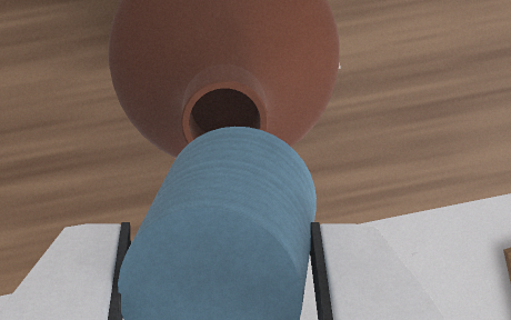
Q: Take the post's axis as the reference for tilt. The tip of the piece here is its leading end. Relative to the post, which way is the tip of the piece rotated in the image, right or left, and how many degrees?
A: Right, 8 degrees
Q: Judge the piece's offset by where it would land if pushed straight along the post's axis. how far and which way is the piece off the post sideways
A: 2 mm right
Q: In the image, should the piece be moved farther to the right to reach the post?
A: No
